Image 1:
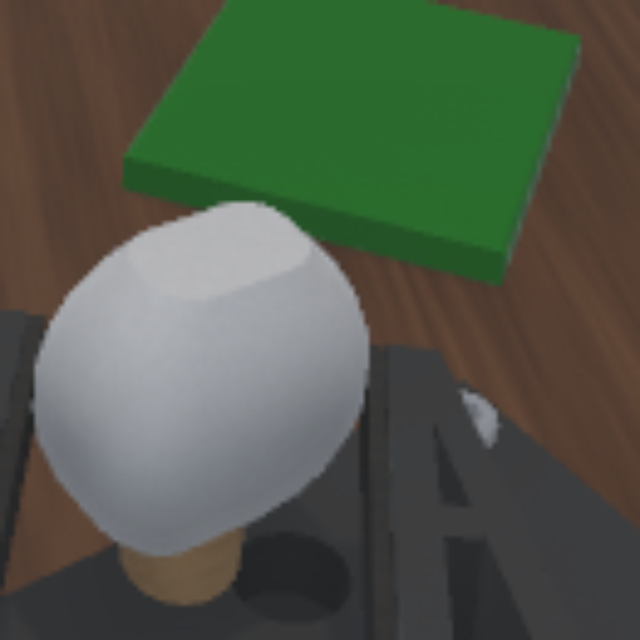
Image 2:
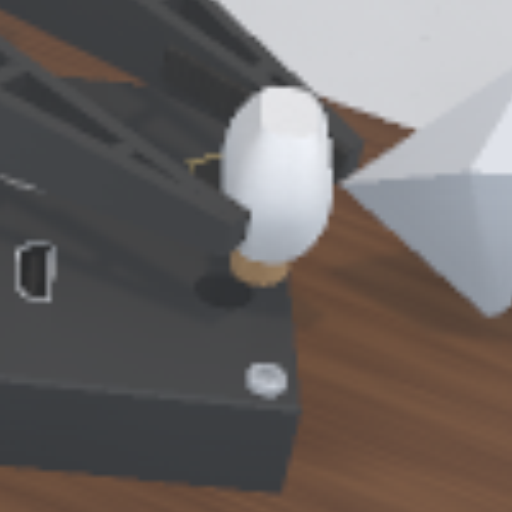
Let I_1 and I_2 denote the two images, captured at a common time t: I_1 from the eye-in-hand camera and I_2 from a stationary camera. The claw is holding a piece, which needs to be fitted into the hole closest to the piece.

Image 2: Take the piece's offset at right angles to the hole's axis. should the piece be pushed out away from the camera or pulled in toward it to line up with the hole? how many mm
pulled in toward the camera, 7.7 mm

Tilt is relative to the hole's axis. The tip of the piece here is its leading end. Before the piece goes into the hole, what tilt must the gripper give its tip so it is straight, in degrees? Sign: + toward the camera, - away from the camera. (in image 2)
+2°

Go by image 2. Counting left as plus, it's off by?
-4.8 mm

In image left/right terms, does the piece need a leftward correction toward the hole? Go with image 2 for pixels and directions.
Yes

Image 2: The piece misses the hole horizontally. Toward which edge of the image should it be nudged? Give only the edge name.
left
